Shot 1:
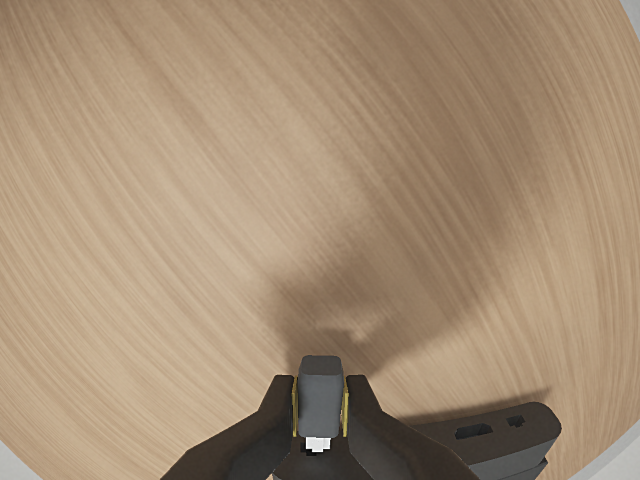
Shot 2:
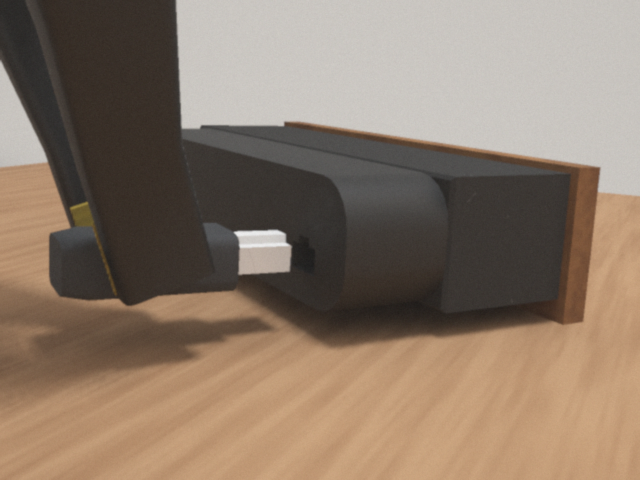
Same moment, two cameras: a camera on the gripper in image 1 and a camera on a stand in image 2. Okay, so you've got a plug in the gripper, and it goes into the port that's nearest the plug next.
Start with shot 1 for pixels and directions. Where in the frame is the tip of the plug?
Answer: [317, 443]
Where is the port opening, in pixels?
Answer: [311, 447]
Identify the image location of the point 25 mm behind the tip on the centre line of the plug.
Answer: [319, 413]
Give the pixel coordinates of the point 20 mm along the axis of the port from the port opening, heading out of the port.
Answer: [310, 424]
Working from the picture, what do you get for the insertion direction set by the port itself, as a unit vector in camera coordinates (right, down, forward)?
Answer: [0.00, 0.96, 0.29]
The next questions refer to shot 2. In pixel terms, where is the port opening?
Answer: [303, 258]
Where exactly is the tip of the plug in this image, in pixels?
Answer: [281, 253]
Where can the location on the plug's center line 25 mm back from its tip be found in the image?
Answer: [187, 257]
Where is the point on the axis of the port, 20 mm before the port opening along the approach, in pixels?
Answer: [230, 263]
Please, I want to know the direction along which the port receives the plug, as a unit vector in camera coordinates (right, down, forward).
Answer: [0.87, -0.06, 0.49]
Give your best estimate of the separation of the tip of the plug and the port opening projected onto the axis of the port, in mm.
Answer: 4.7
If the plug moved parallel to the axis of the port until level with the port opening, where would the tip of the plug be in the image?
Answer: [297, 252]
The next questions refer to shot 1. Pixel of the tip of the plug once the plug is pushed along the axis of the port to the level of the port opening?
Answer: [317, 448]
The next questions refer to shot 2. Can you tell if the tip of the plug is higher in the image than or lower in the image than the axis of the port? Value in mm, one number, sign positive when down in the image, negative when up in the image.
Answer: -1.6
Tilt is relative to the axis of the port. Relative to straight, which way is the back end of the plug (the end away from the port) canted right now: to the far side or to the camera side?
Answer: Far side
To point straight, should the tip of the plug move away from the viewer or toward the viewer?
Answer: away
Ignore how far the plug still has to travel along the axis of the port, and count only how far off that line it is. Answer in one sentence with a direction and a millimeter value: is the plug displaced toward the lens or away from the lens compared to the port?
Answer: It is displaced 2.8 mm away from the lens.
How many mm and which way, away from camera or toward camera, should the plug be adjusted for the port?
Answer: 2.8 mm toward the camera.
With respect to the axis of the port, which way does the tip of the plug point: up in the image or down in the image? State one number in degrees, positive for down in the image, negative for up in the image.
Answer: 1
